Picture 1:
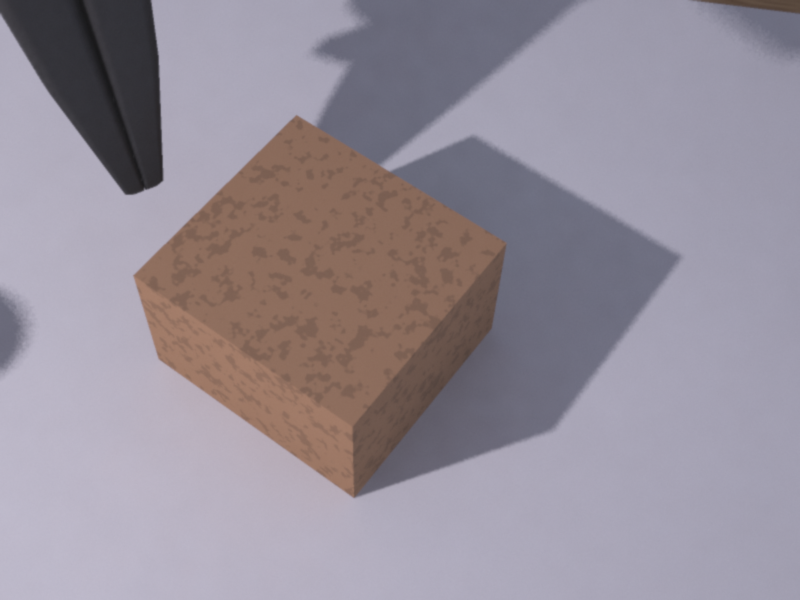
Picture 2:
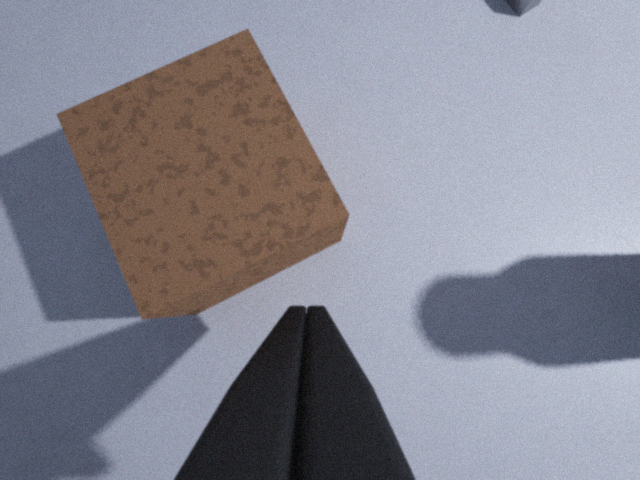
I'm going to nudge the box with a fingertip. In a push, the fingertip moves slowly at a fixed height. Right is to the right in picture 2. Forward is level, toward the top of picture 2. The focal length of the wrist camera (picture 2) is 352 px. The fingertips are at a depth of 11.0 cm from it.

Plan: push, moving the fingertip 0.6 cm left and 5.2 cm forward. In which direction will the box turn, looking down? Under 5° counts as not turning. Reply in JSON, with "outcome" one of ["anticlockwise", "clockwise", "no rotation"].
{"outcome": "anticlockwise"}

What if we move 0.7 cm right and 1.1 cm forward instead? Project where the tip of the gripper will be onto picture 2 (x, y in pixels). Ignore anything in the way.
(328, 282)

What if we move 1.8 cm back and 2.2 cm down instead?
(309, 364)
